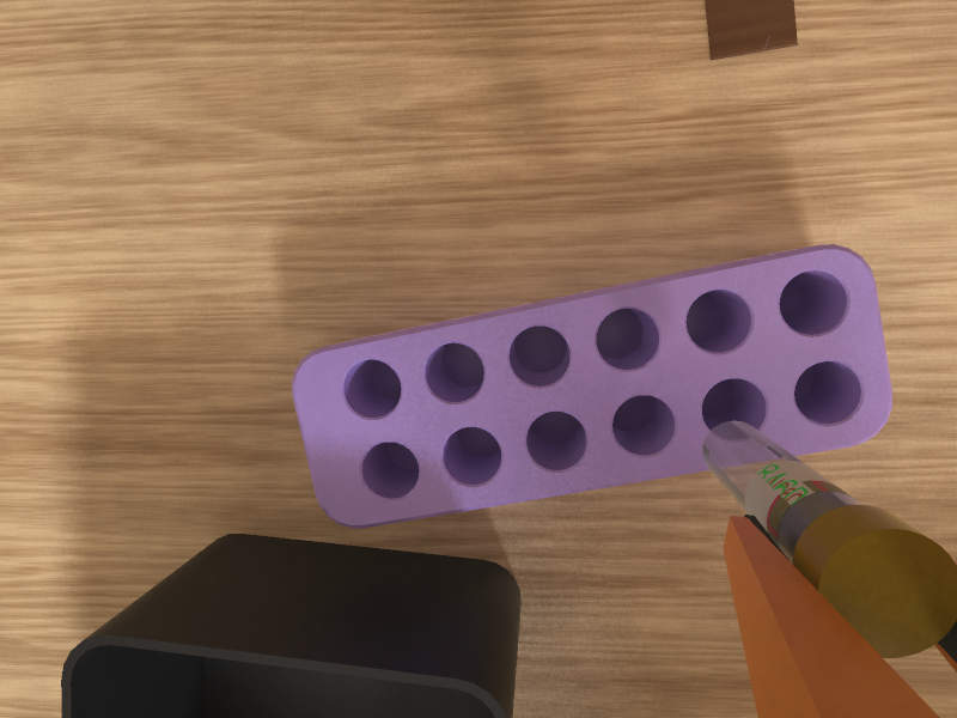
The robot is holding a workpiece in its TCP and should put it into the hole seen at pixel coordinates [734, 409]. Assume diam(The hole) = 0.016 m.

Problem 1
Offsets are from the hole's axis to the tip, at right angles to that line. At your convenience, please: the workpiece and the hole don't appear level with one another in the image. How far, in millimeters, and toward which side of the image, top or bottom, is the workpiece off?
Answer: Toward the bottom, 4 mm
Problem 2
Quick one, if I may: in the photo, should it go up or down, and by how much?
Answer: Up, 4 mm
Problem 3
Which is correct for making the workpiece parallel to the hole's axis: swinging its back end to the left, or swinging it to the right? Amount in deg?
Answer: Right, 1 deg
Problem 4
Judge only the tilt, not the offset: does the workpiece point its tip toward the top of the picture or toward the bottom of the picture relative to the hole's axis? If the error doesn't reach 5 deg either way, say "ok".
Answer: ok
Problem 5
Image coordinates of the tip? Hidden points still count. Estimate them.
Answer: (732, 449)
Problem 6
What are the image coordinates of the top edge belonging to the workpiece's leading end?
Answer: (733, 422)
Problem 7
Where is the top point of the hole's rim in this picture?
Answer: (736, 378)
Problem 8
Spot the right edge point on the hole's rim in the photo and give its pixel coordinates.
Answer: (767, 410)
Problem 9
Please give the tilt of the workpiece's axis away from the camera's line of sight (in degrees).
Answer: 20 deg
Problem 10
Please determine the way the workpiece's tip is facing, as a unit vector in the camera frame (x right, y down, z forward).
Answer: [0.12, -0.11, 0.99]
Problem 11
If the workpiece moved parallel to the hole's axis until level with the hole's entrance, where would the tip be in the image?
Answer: (702, 423)
